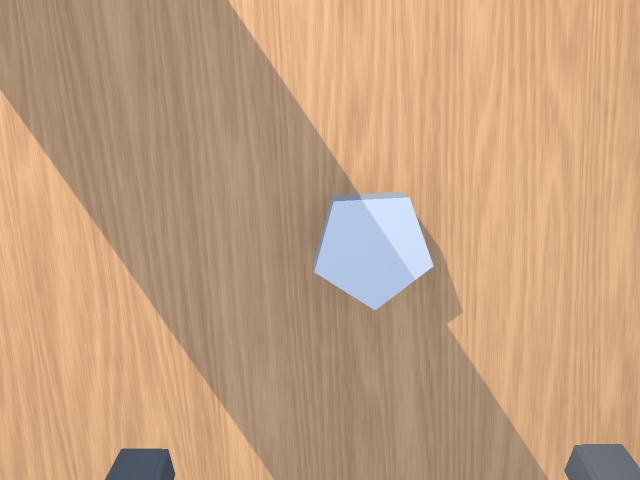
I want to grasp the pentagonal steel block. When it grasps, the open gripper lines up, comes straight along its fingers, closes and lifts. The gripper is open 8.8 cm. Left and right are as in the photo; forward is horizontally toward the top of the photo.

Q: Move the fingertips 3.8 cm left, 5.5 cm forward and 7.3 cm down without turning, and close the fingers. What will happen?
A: A finger hits the pentagonal steel block on the way in.

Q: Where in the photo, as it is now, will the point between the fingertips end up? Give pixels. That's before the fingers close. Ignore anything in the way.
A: (243, 185)

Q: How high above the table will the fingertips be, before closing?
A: 0.5 cm

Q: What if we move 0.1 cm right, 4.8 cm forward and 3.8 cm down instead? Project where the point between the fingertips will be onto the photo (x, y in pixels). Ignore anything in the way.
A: (363, 218)

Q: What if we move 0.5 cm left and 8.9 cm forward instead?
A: (353, 31)

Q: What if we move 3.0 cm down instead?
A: (359, 392)

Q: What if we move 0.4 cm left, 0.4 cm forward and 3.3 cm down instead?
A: (344, 371)

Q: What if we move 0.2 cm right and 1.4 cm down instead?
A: (372, 423)

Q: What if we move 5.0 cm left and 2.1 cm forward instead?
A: (136, 370)
